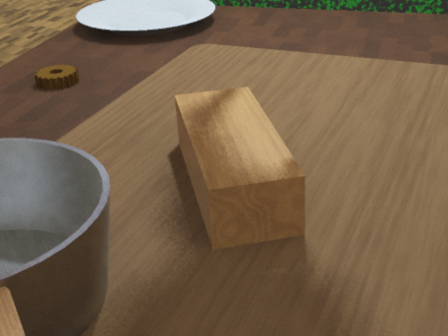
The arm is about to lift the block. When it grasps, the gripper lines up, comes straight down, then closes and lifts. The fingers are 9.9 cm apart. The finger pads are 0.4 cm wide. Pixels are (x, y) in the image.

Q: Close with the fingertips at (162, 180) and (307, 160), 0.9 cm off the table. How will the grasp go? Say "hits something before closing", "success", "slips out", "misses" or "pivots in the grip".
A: success
